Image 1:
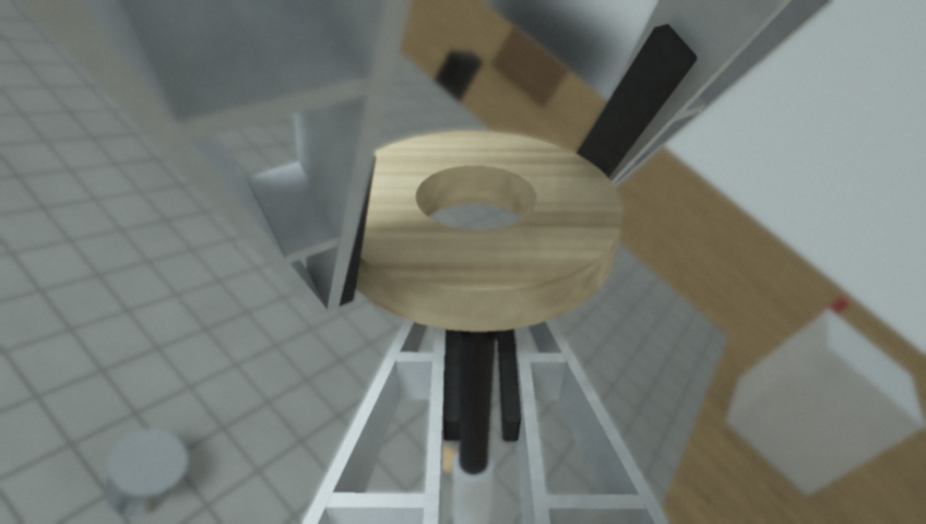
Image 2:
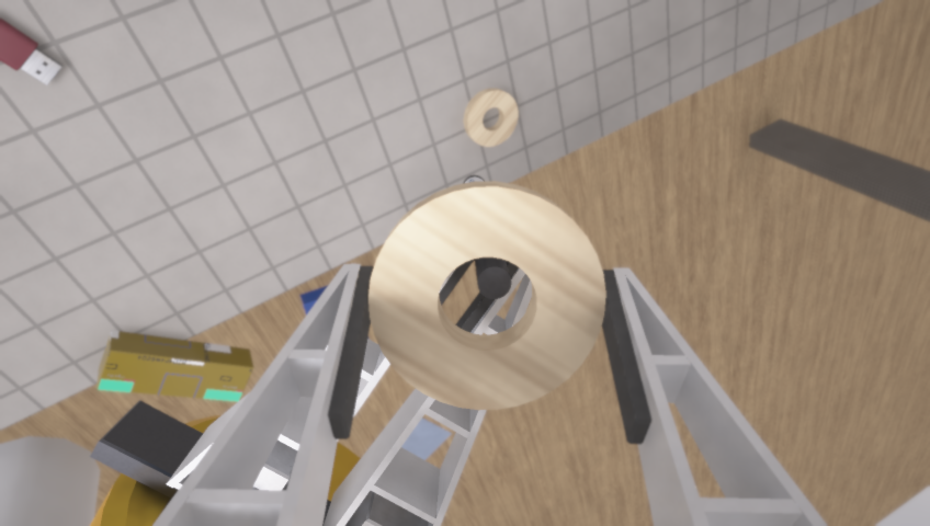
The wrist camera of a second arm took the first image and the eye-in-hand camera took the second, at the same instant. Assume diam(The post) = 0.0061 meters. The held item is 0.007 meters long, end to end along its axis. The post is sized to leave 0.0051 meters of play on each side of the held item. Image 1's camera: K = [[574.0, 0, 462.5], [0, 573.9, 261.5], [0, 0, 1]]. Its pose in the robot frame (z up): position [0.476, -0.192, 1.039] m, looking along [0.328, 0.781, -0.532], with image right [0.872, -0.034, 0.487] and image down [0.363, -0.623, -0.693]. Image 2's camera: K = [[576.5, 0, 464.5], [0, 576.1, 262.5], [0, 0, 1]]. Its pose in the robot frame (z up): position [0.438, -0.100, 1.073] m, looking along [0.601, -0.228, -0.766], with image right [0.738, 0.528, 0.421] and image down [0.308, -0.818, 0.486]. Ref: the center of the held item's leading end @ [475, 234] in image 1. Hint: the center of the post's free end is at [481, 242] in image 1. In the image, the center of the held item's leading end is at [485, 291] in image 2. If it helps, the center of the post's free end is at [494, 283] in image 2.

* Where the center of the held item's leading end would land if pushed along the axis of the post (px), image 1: [474, 249]
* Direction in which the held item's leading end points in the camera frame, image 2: [-0.01, -0.28, 0.96]
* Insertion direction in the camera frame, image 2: [-0.02, -0.28, 0.96]
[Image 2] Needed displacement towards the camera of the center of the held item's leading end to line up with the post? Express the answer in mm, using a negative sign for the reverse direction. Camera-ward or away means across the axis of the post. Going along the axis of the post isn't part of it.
0.4
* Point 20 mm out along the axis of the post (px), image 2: [503, 326]
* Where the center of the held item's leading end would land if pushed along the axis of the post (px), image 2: [484, 287]
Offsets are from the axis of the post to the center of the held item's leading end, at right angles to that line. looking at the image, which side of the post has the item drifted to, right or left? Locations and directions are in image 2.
left
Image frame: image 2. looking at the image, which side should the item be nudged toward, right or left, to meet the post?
right
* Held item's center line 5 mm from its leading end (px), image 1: [475, 204]
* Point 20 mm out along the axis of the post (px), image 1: [486, 114]
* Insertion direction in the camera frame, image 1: [-0.01, 0.78, 0.62]
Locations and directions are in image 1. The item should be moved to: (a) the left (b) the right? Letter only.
b
